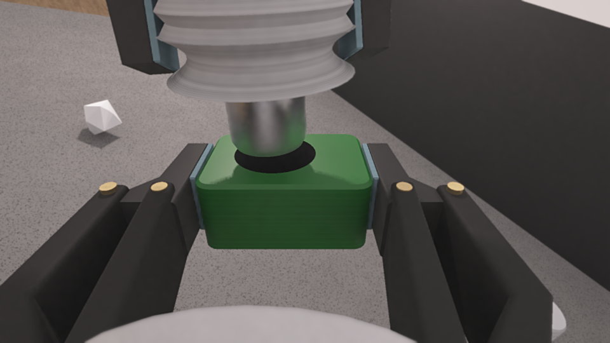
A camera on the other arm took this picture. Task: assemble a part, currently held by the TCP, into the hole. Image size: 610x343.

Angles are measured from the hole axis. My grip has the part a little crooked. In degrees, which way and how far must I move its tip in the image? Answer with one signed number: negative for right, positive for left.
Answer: 2°
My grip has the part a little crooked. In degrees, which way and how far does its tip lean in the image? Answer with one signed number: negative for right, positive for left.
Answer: -2°
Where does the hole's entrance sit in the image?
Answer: (275, 152)
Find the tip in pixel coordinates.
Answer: (269, 141)
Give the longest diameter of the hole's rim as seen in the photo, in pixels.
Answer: 81 px
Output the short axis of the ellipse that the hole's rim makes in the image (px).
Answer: 37 px
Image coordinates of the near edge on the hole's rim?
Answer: (276, 173)
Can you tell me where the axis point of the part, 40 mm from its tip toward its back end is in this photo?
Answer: (257, 17)
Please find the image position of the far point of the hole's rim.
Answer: (274, 136)
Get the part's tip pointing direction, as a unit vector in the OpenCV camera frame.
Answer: [0.03, 0.86, 0.52]
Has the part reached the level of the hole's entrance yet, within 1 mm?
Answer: no
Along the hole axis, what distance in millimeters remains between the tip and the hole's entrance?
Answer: 6.3 mm
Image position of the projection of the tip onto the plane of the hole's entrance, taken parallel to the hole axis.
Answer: (270, 156)
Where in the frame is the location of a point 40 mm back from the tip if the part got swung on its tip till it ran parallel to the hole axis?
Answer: (262, 17)
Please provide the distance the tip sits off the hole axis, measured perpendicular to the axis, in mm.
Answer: 3.4 mm
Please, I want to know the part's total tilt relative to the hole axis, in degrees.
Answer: 2°
